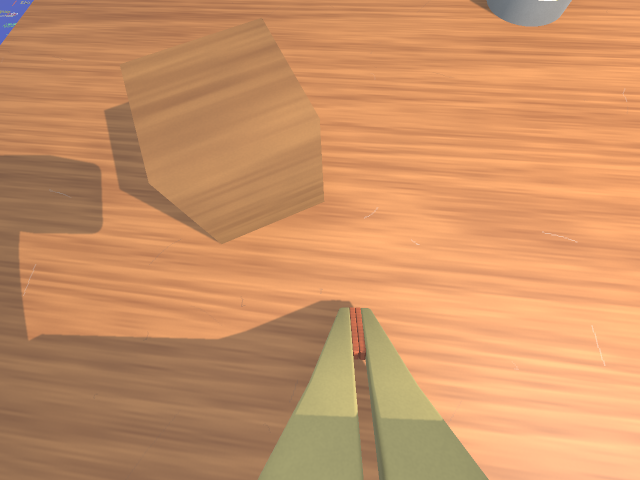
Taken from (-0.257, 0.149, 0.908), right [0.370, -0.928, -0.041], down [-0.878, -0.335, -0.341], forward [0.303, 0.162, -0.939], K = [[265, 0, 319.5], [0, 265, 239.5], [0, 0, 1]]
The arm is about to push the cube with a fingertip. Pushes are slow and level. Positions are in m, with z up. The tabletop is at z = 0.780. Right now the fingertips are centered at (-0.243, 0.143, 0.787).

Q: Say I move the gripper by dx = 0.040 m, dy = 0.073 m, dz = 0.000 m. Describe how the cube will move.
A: It slides, and turns clockwise by about 20° (seen from above).

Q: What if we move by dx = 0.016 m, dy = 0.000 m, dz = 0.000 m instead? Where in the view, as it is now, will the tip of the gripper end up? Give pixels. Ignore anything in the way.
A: (366, 277)
